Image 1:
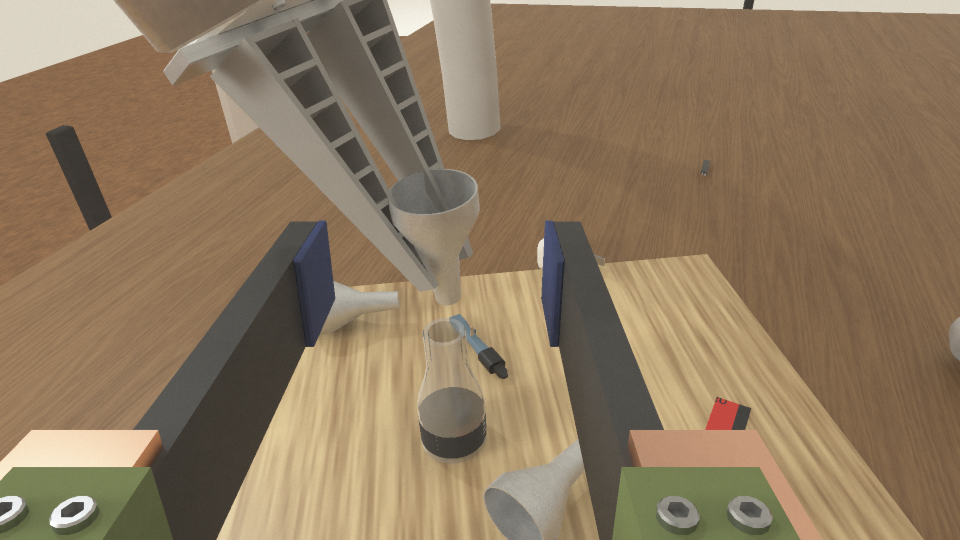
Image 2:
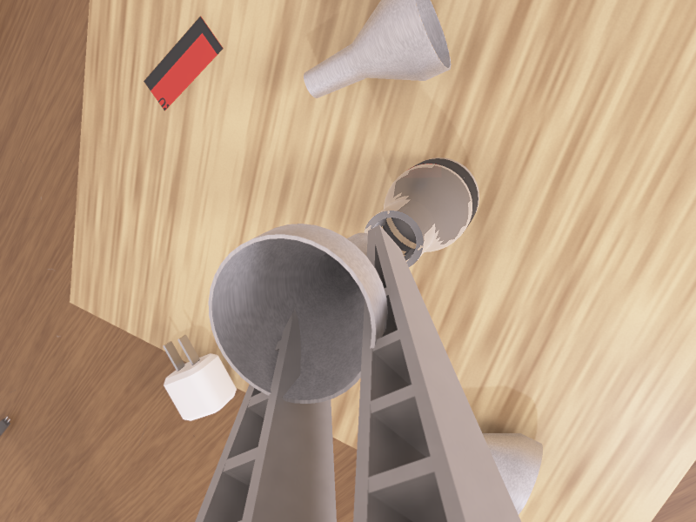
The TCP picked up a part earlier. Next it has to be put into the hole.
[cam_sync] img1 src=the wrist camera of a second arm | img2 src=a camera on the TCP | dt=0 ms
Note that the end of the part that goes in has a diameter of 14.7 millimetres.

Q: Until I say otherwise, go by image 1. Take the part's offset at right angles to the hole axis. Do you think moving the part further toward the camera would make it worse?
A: Yes

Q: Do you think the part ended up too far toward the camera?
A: Yes

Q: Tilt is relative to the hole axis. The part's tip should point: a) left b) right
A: a

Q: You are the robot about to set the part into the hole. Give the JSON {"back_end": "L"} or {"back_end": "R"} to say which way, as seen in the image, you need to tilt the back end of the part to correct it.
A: {"back_end": "R"}

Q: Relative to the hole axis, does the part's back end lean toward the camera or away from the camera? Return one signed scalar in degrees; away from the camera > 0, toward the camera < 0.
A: -3

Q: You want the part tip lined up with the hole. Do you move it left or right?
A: left

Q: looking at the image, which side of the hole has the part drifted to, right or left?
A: right

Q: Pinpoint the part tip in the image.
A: [448, 296]

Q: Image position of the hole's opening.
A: [444, 331]

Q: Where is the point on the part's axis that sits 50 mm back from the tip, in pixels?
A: [434, 203]

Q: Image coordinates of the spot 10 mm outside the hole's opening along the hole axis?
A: [442, 315]

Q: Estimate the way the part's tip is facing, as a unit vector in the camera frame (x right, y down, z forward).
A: [0.08, 0.79, 0.61]

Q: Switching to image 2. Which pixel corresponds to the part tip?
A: [363, 251]

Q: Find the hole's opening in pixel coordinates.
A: [392, 241]

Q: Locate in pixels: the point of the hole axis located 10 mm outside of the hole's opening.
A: [383, 249]

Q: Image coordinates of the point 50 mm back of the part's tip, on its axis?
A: [299, 312]

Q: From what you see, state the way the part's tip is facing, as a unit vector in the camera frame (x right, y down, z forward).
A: [0.30, -0.27, 0.92]

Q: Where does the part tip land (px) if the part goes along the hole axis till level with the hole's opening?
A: [384, 233]

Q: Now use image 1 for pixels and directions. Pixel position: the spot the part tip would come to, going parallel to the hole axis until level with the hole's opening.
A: [451, 332]

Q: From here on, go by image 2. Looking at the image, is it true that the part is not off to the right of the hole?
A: Yes
